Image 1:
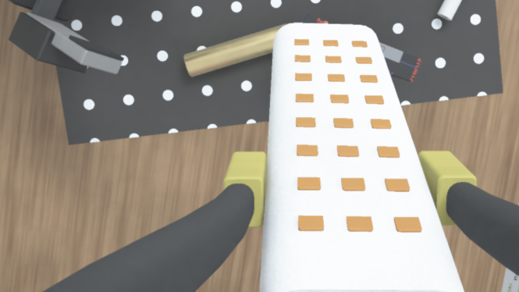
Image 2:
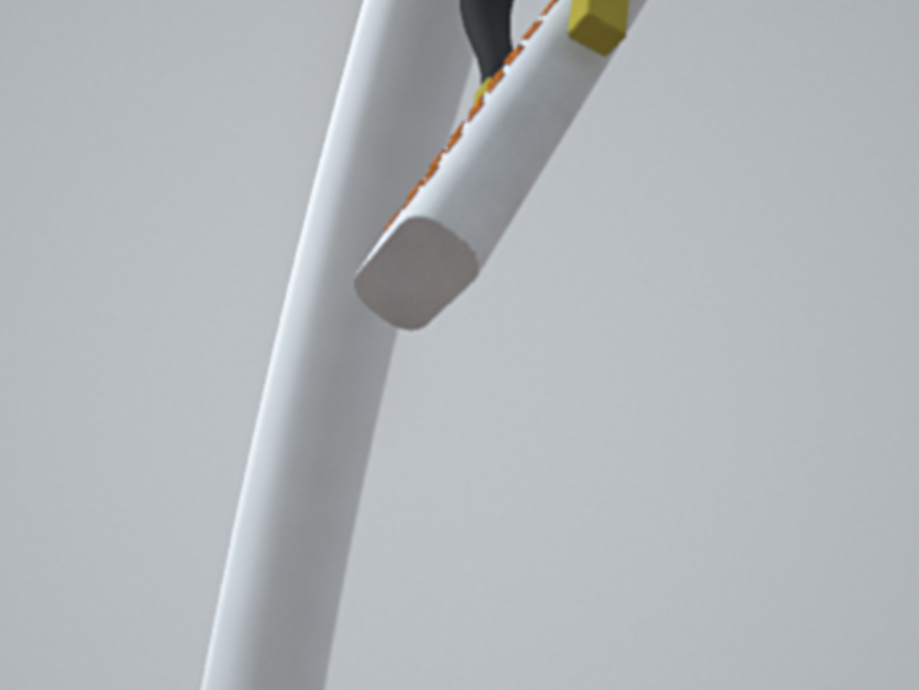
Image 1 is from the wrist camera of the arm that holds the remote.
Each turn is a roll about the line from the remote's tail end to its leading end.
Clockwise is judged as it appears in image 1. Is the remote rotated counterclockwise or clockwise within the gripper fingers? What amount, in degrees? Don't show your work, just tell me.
clockwise, 2 deg
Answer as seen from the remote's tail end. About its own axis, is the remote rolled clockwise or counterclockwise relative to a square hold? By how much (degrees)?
clockwise, 2 deg
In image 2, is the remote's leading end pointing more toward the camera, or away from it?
toward
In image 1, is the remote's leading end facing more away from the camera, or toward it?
away
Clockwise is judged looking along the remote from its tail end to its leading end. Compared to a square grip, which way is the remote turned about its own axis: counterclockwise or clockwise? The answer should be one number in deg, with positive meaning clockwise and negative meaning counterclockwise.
2
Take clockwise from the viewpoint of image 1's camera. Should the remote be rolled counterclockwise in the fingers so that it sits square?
yes
